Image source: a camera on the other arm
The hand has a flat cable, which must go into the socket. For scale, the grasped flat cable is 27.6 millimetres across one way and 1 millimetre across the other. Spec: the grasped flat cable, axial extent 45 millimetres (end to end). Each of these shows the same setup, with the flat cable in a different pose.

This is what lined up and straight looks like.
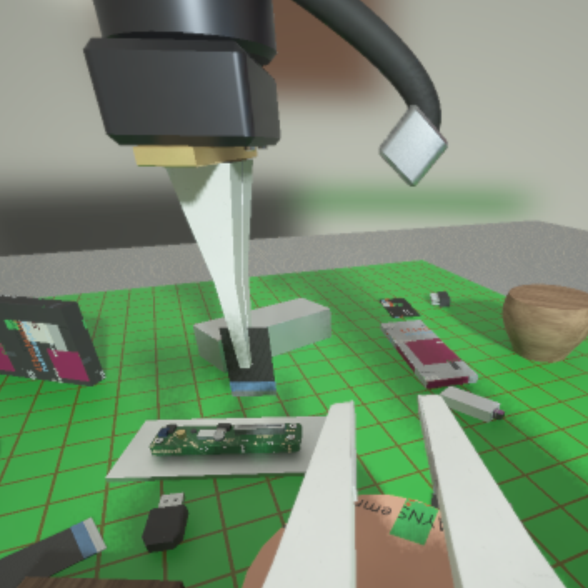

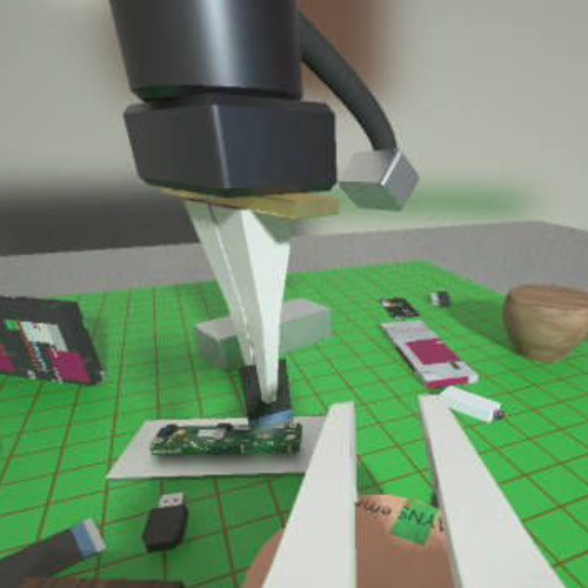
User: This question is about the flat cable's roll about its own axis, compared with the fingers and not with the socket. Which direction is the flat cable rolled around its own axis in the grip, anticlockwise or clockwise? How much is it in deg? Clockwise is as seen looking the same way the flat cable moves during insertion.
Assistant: clockwise, 13.1 deg

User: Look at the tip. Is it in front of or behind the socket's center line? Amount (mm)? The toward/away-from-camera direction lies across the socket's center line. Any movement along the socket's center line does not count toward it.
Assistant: in front, 15.2 mm

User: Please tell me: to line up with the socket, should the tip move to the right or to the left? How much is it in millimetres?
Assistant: left, 7.4 mm

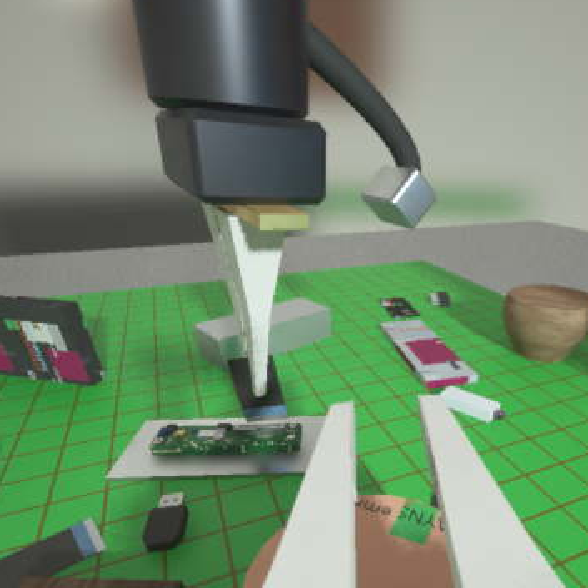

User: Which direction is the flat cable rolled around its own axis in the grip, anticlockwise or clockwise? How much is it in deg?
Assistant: clockwise, 28.2 deg

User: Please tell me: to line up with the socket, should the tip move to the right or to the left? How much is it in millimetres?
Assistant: left, 5.5 mm

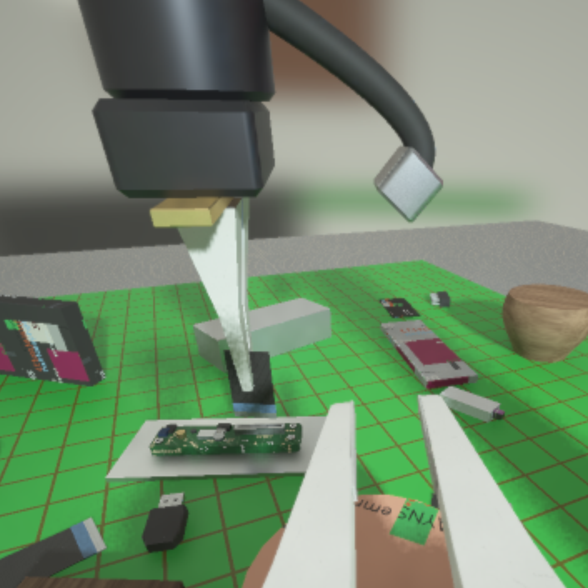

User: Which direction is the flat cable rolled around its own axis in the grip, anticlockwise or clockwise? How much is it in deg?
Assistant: clockwise, 13.1 deg

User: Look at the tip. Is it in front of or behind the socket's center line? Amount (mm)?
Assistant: in front, 2.2 mm

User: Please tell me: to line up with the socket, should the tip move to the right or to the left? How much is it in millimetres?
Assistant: right, 1.5 mm

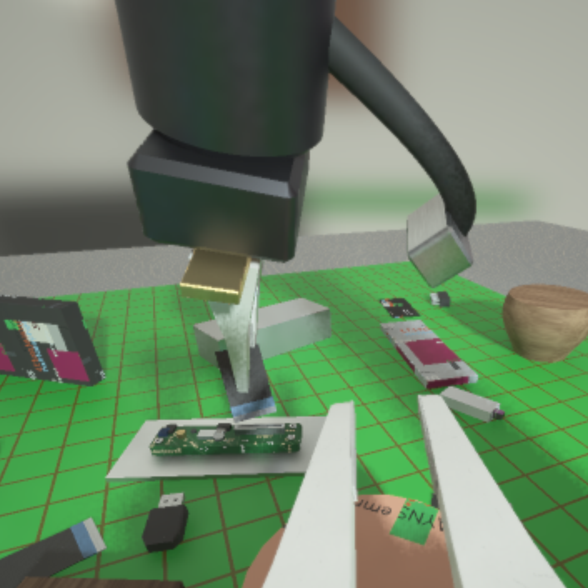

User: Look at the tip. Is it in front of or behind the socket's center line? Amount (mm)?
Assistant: in front, 3.7 mm

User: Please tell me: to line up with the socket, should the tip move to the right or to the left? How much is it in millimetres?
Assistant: right, 1.2 mm

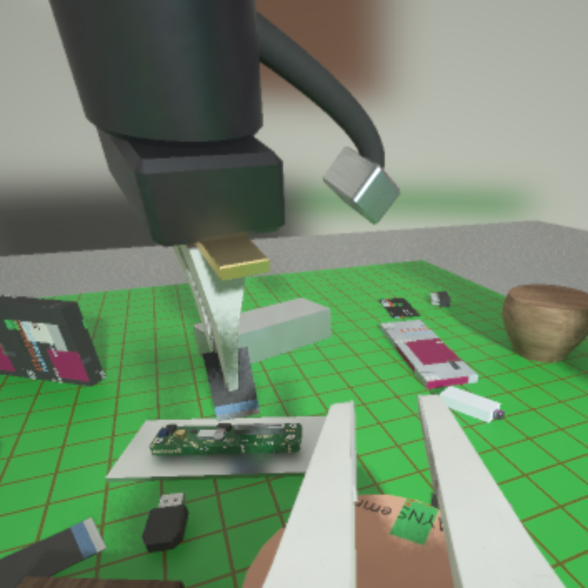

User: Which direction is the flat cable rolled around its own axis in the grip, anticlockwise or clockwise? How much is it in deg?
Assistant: clockwise, 15.9 deg

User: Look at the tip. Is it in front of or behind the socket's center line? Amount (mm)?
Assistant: behind, 9.6 mm

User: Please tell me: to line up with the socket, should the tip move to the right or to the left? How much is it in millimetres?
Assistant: right, 11.8 mm

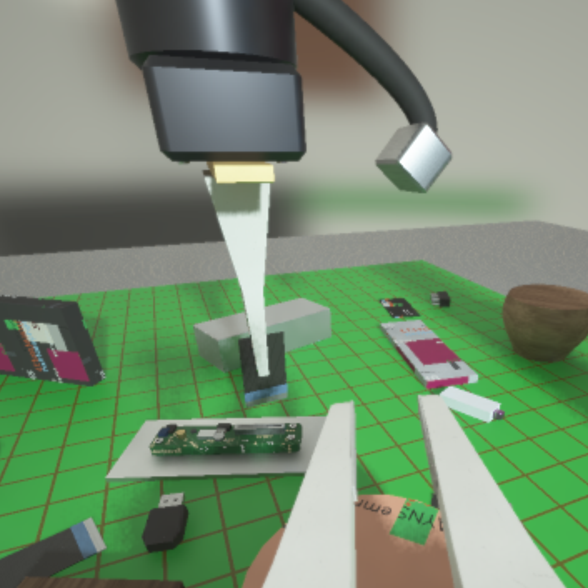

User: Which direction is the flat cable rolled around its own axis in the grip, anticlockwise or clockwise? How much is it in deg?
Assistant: anticlockwise, 14.3 deg

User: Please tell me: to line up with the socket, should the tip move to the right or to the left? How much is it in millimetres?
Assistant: left, 7.0 mm

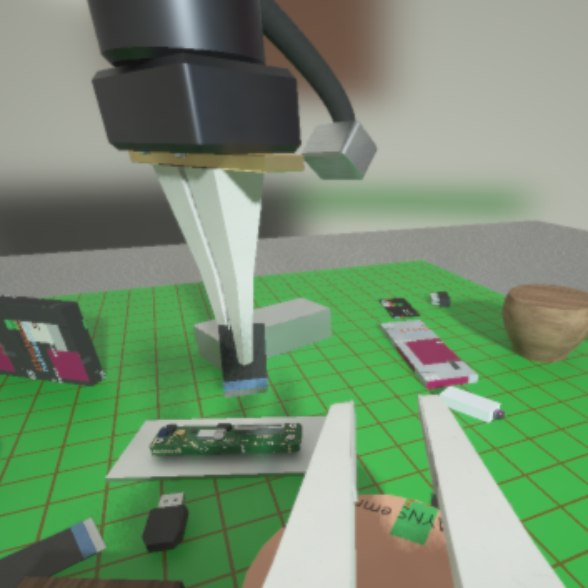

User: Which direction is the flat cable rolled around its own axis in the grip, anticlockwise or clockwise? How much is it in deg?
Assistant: clockwise, 19.8 deg

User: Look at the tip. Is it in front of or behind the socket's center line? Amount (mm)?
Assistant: behind, 7.5 mm

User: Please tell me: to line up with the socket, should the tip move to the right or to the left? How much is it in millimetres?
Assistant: right, 4.7 mm
